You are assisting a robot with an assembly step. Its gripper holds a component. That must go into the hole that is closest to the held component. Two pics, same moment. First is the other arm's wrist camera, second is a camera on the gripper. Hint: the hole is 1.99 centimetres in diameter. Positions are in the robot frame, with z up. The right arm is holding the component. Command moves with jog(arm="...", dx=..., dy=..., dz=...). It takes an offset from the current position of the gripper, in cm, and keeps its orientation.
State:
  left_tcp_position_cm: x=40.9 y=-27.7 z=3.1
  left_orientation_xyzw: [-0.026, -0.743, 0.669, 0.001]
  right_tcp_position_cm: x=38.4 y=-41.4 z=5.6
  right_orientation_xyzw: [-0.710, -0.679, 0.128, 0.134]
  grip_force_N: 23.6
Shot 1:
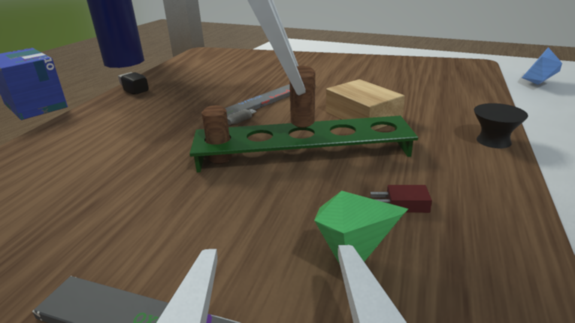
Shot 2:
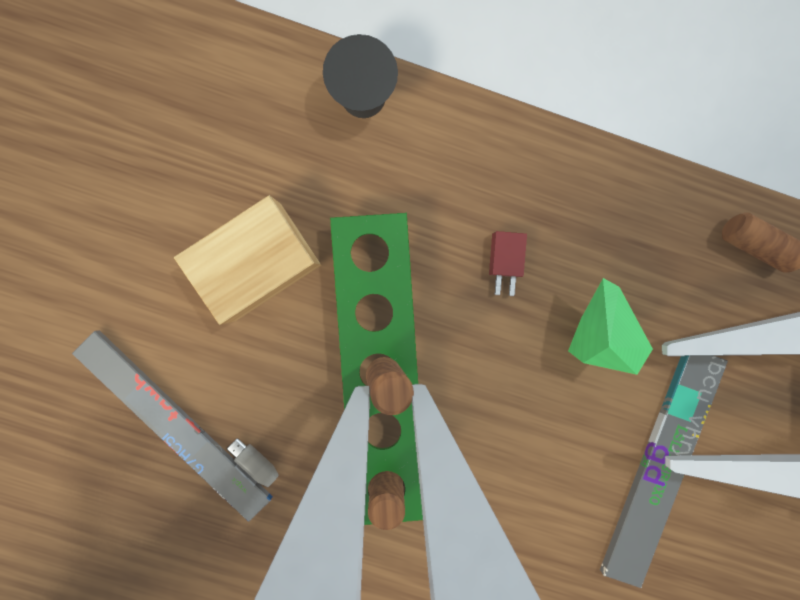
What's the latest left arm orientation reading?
[-0.026, -0.743, 0.669, 0.001]
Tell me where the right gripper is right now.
x=38.4 y=-41.4 z=5.6
